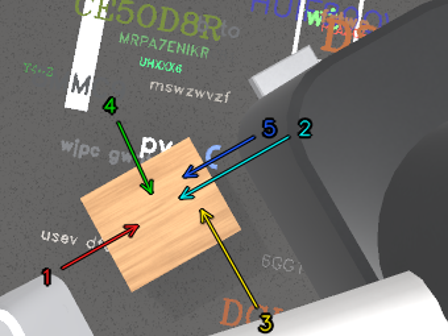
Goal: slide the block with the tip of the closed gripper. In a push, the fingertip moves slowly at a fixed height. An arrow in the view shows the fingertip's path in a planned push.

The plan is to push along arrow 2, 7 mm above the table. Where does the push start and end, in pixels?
From (288, 136) to (181, 197)

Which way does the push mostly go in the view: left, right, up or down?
left

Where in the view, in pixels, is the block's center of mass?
(159, 211)

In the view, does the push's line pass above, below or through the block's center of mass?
Through it

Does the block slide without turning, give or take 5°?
Yes.
